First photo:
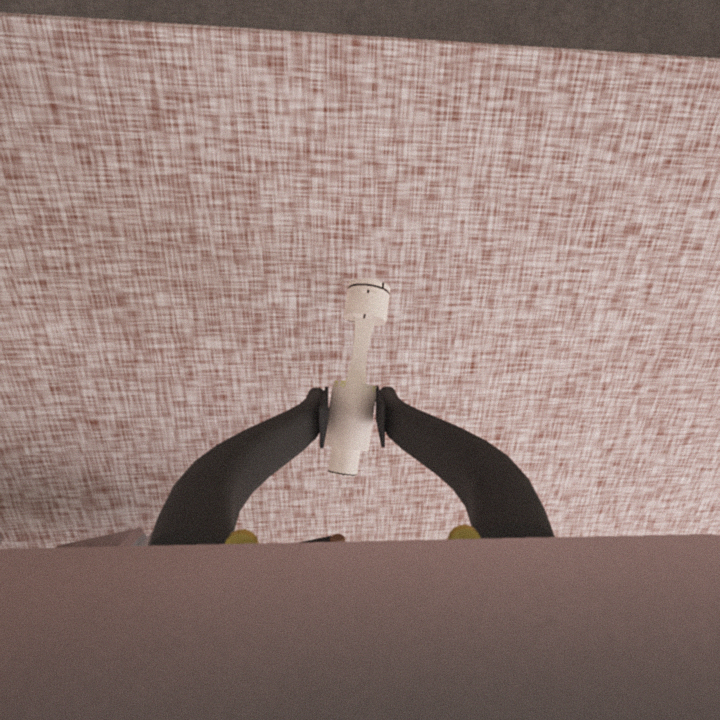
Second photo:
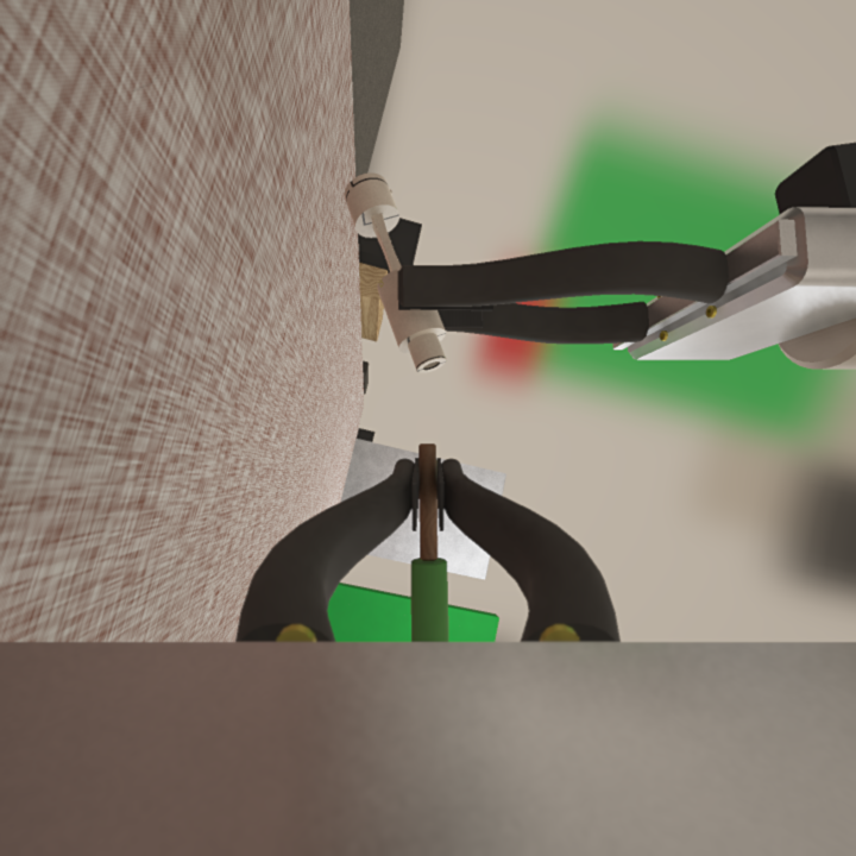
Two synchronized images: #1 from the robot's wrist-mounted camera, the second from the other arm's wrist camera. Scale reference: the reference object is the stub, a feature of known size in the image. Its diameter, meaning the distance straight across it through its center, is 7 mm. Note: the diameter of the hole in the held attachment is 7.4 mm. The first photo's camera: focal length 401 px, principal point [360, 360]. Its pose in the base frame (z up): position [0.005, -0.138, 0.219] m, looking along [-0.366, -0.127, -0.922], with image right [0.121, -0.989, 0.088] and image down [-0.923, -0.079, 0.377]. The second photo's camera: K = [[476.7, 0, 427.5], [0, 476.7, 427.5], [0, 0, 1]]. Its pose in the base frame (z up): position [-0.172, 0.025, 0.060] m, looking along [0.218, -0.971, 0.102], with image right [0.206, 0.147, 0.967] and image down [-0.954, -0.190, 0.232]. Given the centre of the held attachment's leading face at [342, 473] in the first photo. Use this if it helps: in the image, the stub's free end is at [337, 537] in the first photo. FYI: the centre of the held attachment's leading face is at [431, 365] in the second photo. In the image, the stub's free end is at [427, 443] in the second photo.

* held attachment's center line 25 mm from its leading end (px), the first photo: [350, 416]
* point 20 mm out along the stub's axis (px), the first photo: [336, 495]
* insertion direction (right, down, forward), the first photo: [0.01, 0.99, 0.15]
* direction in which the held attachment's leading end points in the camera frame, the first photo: [-0.14, 0.98, -0.17]
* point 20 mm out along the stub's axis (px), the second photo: [426, 392]
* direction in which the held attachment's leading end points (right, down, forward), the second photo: [0.33, 0.92, -0.22]
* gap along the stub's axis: 31.4 mm
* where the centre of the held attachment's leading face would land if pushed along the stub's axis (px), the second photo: [432, 443]
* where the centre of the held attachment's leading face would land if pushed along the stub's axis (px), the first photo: [343, 540]
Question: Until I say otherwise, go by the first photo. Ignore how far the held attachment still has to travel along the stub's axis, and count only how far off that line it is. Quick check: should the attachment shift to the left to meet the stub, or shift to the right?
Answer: It should shift to the left.
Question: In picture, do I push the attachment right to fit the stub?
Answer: No
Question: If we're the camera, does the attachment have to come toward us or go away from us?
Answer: away from us
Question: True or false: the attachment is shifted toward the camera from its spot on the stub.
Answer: True
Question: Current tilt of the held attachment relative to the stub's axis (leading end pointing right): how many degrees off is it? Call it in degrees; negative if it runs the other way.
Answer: -9.6
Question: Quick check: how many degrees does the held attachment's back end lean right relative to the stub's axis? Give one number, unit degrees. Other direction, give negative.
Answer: 9.6
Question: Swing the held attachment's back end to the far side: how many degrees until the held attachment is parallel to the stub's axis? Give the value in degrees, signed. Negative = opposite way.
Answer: -18.0
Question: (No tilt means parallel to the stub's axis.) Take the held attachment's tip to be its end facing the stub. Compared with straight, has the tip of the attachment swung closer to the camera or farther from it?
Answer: closer
